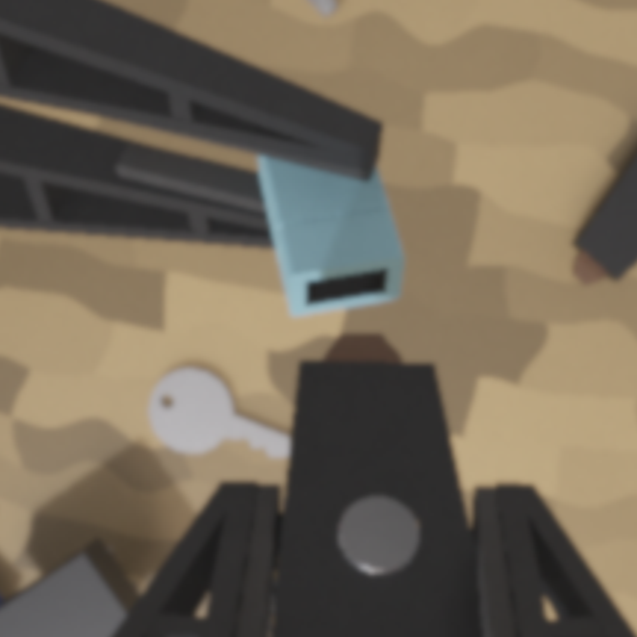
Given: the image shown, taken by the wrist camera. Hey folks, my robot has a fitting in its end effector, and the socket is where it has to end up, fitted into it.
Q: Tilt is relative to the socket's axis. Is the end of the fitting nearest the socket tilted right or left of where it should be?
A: right
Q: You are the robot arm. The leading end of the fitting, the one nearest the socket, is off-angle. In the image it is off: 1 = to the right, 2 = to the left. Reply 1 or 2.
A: 1
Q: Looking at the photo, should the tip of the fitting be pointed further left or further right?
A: It should be pointed further left.
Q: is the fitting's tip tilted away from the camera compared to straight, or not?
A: yes
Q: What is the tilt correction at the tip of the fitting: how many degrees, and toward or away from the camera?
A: 3° toward the camera
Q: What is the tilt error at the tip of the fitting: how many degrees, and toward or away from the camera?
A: 3° away from the camera
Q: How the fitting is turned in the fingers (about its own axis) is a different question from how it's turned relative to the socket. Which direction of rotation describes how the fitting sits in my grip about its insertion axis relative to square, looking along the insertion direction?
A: Clockwise
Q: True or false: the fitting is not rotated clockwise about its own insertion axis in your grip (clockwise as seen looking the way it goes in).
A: False
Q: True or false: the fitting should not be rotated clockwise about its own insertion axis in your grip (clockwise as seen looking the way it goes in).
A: True
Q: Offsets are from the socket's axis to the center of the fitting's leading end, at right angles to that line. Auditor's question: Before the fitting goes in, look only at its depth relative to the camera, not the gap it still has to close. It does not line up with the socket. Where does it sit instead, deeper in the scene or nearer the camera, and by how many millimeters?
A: Nearer the camera, 6 mm
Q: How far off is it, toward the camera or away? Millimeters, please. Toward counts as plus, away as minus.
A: +6 mm
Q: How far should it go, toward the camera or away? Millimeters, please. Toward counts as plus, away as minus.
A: -6 mm
